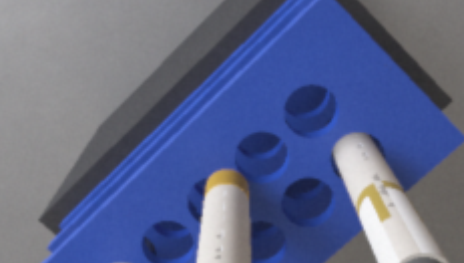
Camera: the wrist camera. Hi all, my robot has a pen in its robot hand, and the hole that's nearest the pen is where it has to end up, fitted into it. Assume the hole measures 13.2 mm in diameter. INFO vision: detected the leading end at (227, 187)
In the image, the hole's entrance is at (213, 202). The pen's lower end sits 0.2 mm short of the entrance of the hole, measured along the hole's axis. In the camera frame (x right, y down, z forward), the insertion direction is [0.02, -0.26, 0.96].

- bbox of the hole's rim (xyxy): [187, 177, 240, 226]
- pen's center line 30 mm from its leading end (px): (225, 241)
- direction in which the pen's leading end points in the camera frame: [0.02, -0.26, 0.97]
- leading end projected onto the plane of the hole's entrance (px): (227, 187)
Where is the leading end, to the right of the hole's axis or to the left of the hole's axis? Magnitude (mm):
right, 3.1 mm
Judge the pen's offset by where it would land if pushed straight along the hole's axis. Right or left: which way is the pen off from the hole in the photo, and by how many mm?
Right, 3.1 mm
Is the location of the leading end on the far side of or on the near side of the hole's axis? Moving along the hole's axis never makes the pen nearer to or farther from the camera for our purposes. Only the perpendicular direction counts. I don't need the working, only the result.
near side
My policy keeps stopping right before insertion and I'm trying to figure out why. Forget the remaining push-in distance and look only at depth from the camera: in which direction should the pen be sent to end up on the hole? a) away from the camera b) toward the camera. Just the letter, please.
a
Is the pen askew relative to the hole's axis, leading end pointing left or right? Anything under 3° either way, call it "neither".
neither
